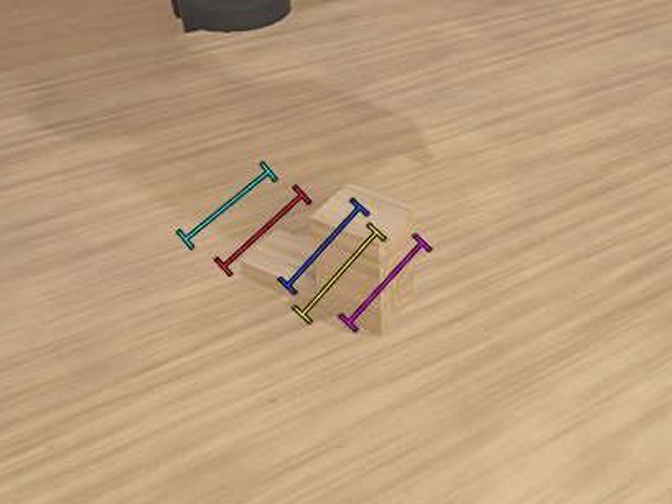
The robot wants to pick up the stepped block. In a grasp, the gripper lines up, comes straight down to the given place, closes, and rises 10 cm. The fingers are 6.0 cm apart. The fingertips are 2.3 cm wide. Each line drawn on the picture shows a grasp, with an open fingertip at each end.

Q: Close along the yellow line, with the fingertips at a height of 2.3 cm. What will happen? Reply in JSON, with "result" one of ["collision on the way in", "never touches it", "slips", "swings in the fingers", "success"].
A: {"result": "success"}
